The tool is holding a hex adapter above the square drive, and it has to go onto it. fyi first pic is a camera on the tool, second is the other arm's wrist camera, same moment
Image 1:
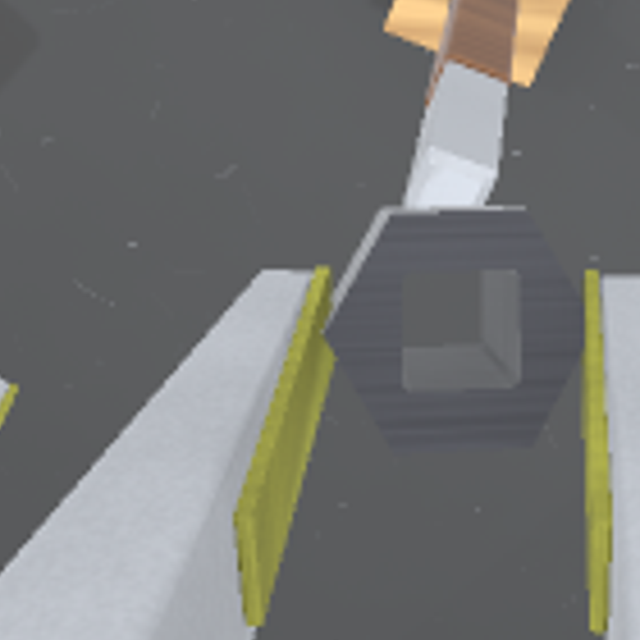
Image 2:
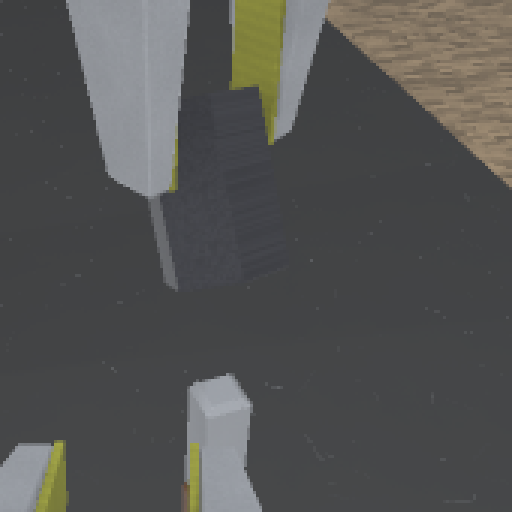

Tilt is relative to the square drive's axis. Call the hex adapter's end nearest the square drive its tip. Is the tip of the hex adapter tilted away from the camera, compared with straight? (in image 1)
Yes
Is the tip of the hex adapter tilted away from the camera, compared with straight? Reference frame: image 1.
Yes
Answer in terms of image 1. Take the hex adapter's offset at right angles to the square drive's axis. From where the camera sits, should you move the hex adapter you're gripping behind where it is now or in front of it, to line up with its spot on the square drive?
Behind
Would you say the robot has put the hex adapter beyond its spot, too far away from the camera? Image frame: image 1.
No
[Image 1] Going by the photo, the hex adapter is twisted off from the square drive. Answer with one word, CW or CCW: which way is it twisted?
CCW
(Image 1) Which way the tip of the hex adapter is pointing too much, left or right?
It points too much to the left.
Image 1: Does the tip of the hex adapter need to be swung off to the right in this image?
Yes.
